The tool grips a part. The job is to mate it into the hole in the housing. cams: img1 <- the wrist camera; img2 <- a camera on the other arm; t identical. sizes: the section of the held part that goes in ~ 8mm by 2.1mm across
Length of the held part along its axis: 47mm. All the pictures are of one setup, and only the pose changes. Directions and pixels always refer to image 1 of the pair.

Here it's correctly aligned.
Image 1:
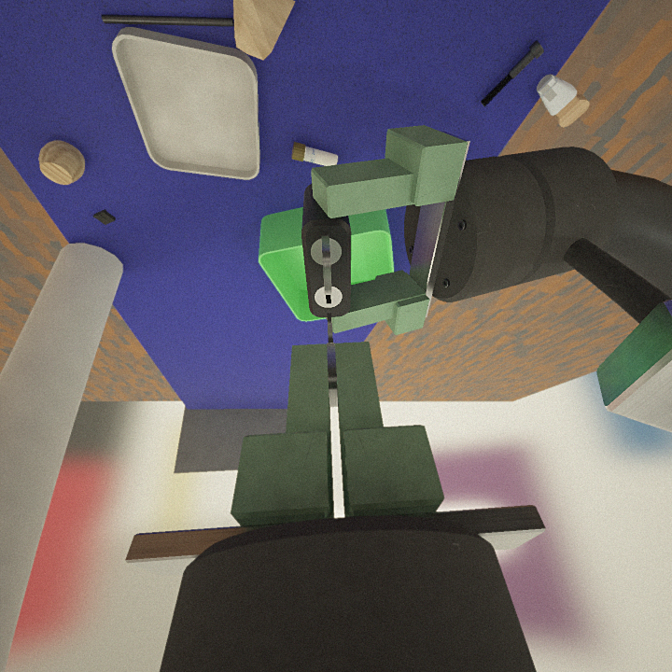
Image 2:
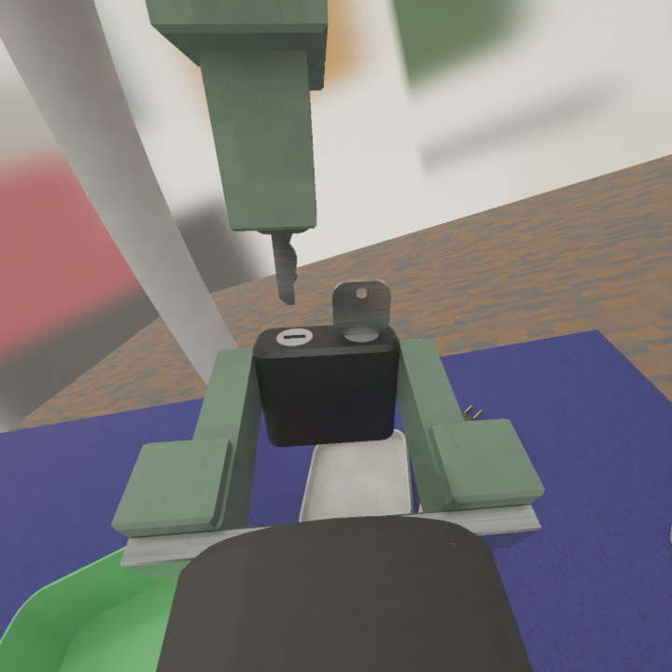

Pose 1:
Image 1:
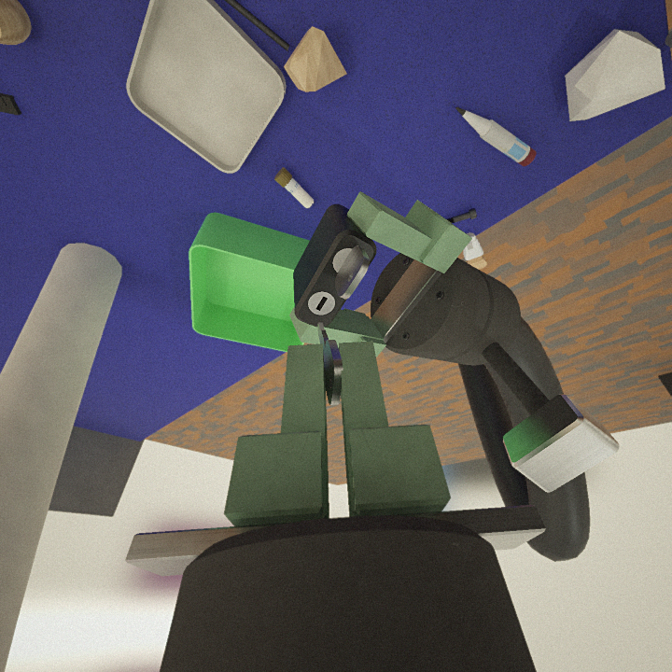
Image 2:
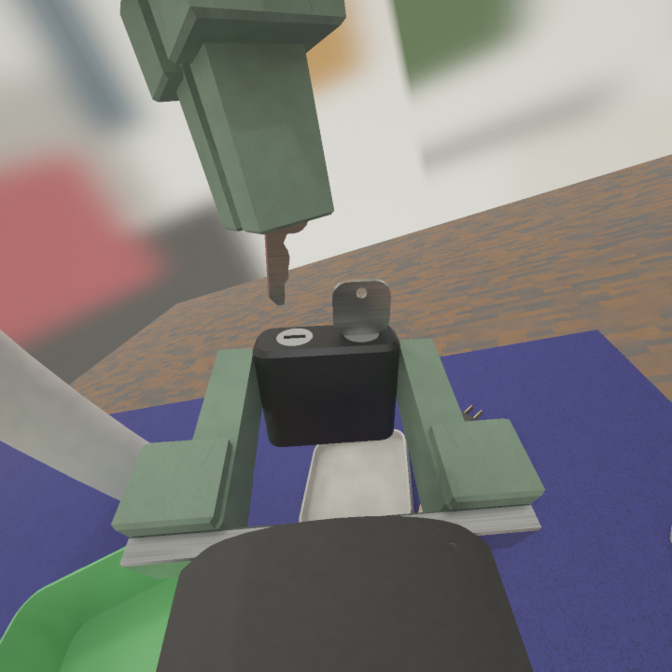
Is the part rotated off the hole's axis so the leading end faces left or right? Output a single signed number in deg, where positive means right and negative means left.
-3
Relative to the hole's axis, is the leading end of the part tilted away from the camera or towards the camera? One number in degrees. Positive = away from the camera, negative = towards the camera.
3
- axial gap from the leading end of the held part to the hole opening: 13.8 mm

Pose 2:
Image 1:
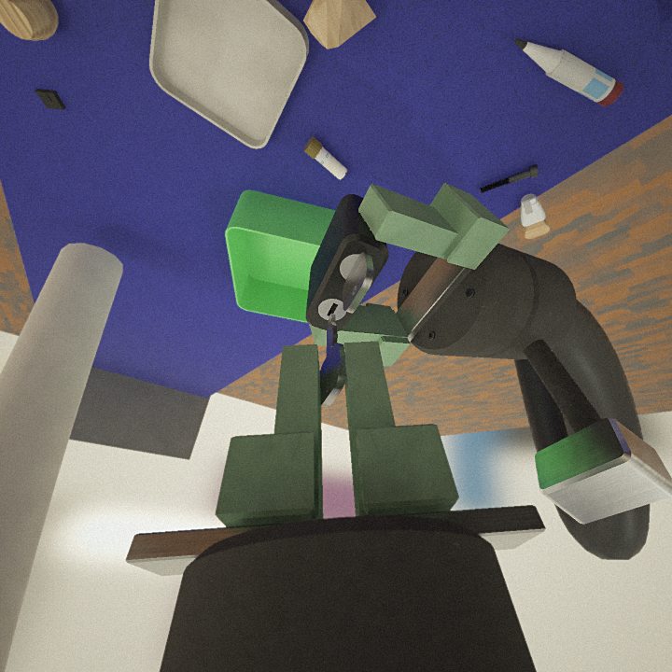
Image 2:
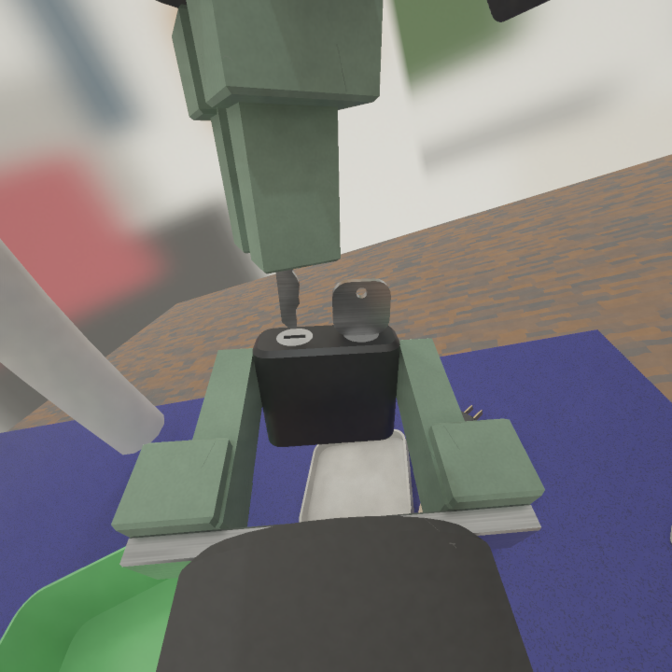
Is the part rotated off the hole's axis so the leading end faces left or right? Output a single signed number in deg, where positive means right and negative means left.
0
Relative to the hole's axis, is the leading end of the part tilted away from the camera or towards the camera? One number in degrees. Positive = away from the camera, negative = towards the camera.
0
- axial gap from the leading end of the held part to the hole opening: 4.0 mm

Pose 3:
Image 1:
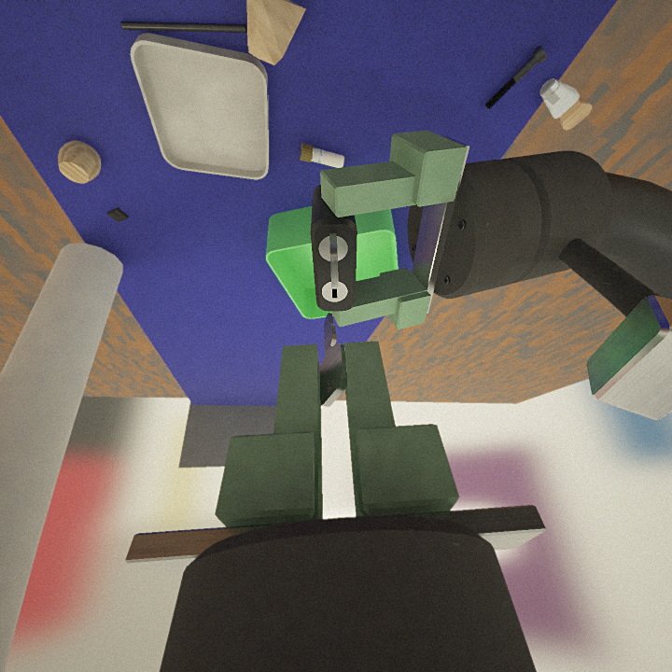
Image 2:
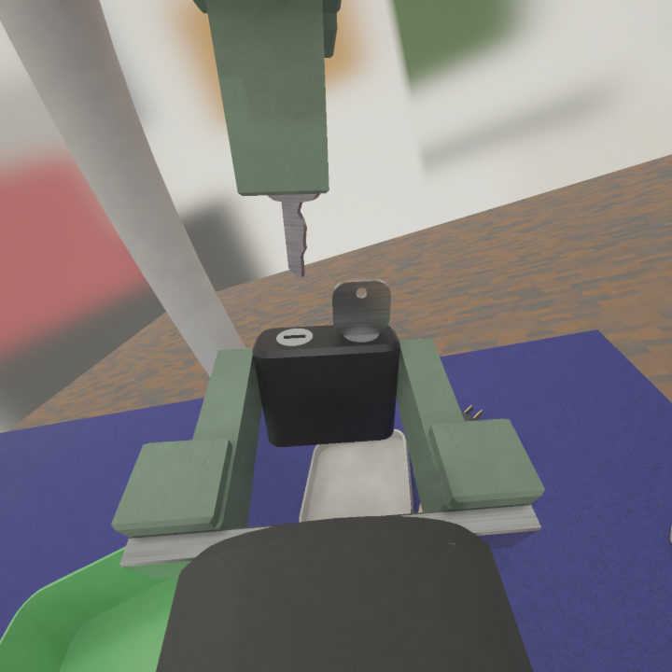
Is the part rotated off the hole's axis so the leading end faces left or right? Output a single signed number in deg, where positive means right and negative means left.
-1
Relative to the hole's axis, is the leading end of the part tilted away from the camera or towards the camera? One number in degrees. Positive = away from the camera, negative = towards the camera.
0
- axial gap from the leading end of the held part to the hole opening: 23.1 mm

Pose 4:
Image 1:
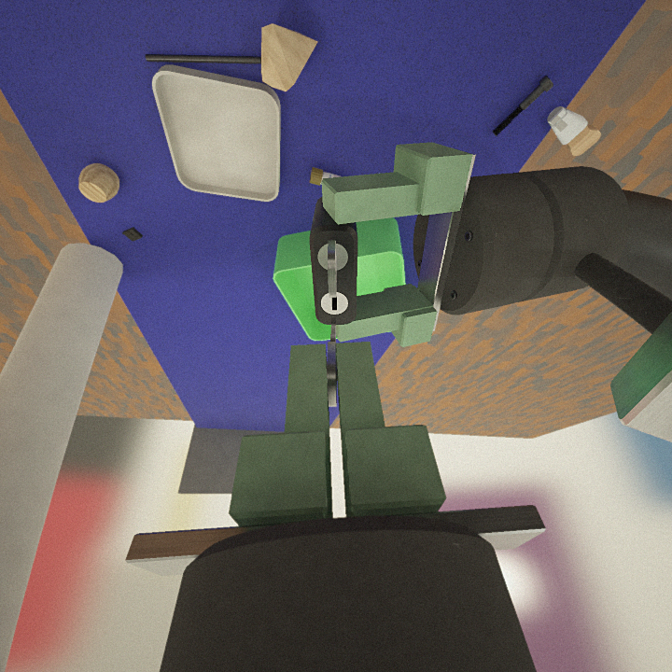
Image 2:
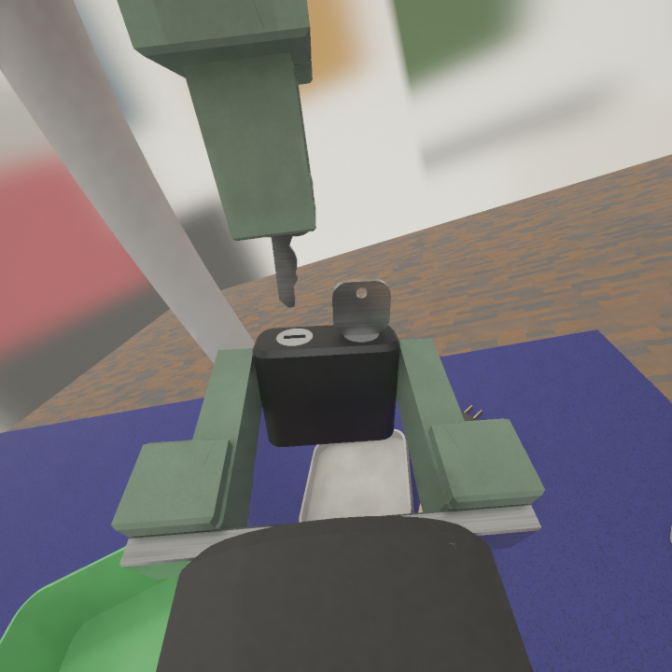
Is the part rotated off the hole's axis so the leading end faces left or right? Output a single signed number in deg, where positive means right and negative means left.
0
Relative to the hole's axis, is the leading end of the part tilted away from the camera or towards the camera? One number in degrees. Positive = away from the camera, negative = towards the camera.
0
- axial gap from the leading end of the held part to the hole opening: 12.8 mm

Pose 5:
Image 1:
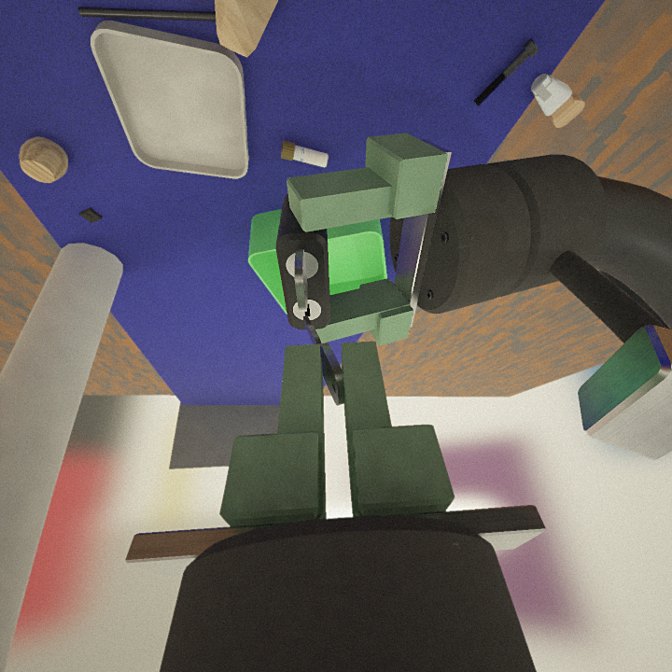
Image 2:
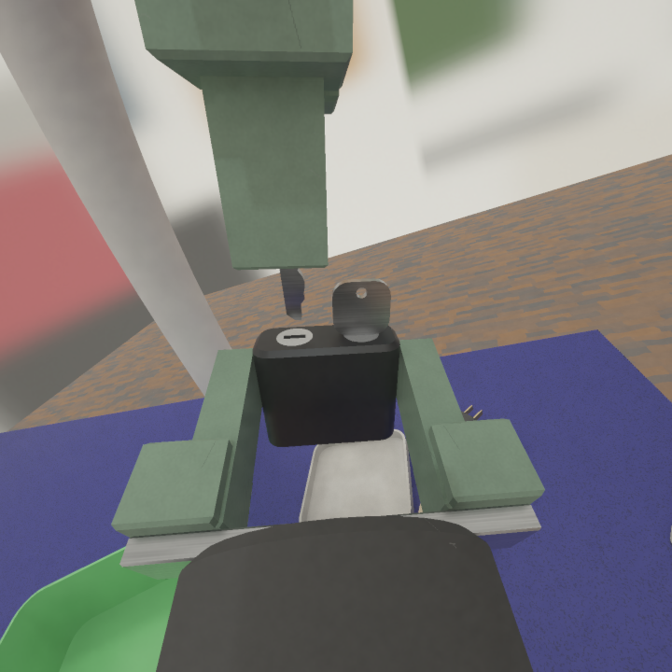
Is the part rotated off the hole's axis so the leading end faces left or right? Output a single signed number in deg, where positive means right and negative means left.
-18
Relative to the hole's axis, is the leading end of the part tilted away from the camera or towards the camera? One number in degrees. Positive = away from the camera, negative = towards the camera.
3
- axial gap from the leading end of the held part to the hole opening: 7.6 mm
